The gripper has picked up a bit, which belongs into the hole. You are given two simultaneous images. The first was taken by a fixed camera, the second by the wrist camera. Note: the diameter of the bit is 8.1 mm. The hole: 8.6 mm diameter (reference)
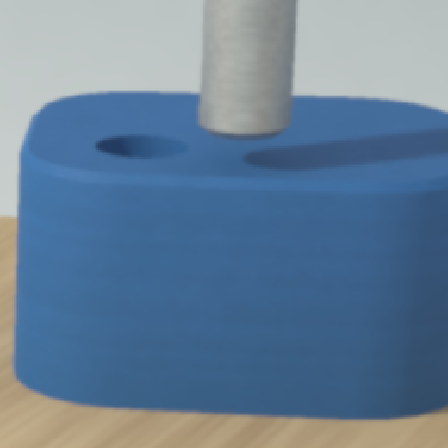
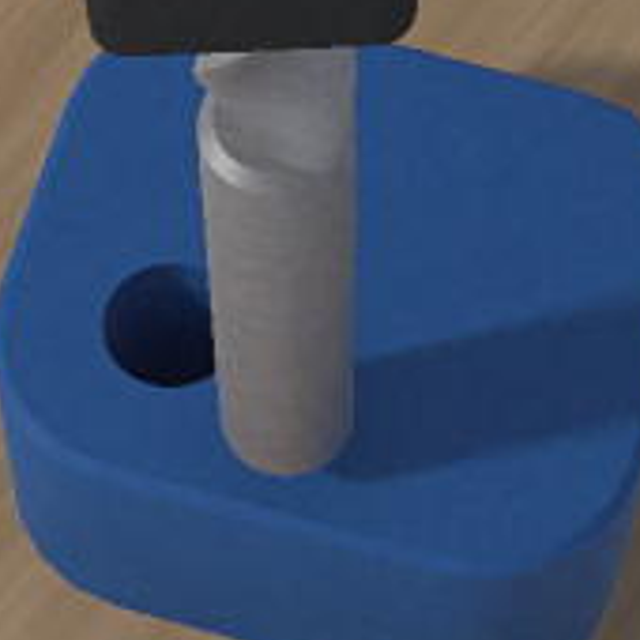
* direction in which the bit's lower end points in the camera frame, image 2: [0.02, 0.37, 0.93]
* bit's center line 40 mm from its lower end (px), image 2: (275, 91)
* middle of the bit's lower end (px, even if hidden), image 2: (287, 419)
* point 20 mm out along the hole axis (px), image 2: (161, 170)
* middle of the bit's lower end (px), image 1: (244, 131)
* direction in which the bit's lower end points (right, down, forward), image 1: [0.03, 0.92, 0.39]

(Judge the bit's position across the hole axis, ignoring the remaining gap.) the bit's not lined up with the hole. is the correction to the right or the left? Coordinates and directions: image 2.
to the left
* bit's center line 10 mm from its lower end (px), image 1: (249, 19)
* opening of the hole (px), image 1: (141, 146)
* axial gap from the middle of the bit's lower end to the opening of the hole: 3.0 mm
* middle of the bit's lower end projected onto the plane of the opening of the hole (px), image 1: (241, 164)
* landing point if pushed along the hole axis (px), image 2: (287, 440)
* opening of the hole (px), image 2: (171, 325)

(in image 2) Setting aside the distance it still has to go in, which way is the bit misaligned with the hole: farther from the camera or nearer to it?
Nearer

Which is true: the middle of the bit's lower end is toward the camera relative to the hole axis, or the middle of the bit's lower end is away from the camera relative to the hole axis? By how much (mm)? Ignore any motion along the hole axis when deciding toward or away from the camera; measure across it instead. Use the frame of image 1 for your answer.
toward, 5.5 mm

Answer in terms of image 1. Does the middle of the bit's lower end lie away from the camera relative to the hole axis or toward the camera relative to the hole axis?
toward
